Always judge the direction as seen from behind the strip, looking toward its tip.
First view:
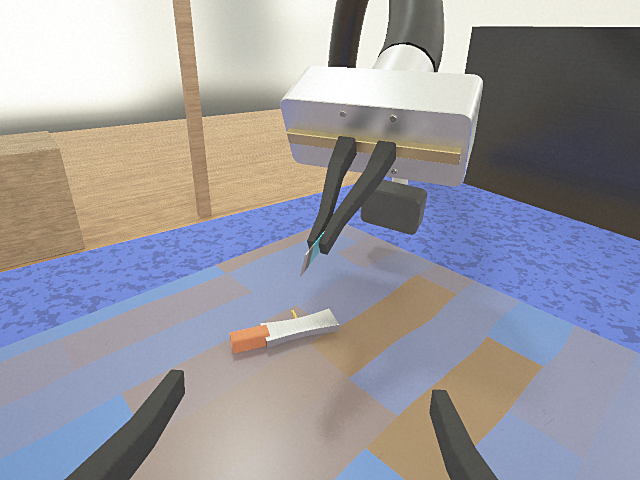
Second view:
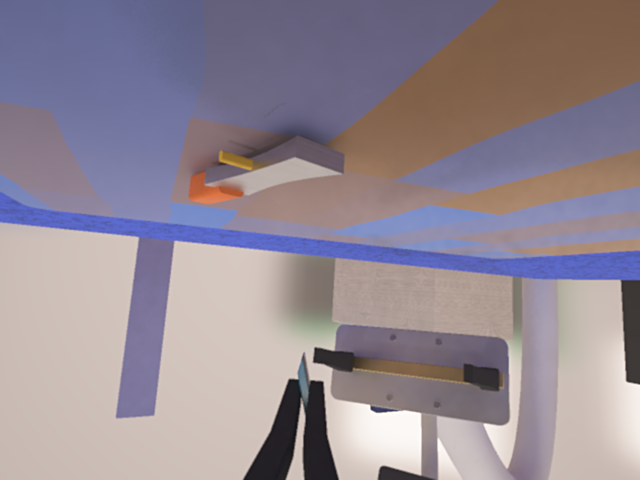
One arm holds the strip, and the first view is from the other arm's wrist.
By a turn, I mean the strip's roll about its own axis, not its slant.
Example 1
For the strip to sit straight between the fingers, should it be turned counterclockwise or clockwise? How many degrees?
clockwise, 14°
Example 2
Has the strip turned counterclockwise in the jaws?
yes
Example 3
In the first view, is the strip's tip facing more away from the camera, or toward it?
toward
